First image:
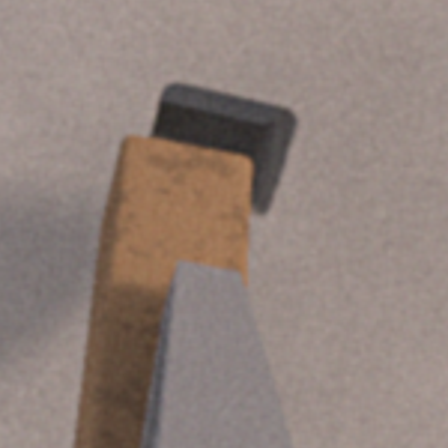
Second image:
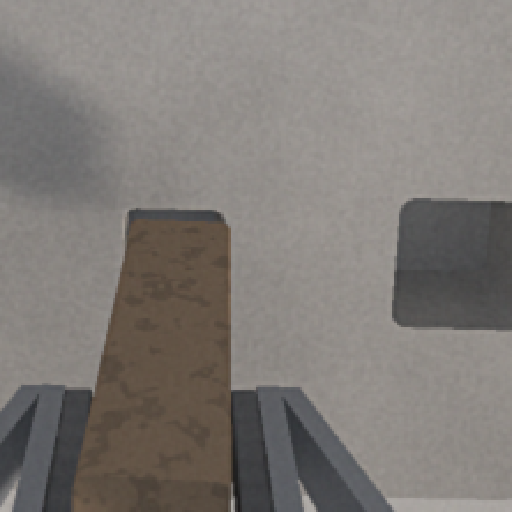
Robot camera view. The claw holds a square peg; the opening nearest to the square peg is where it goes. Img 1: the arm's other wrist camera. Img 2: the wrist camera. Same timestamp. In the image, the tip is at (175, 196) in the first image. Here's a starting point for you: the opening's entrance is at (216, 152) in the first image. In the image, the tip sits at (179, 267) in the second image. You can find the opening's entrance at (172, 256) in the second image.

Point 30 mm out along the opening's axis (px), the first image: (190, 384)
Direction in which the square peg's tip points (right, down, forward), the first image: [0.10, -0.60, 0.79]
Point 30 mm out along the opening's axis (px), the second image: (172, 422)
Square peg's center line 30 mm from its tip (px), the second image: (158, 471)
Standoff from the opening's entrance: 8 mm
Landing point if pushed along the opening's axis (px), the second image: (179, 232)
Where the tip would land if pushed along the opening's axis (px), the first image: (183, 138)
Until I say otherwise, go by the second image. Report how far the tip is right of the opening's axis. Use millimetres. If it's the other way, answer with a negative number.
+1
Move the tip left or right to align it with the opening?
Left
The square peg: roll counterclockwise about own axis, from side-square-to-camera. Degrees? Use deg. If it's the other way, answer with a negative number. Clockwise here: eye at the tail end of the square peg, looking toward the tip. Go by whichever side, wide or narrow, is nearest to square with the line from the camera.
+4
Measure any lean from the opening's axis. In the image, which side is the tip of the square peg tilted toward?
Right
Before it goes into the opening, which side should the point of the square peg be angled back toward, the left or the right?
It should be angled back toward the left.
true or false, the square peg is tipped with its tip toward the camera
true
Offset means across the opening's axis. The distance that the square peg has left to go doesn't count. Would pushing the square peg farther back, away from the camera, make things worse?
No
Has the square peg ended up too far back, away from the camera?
No
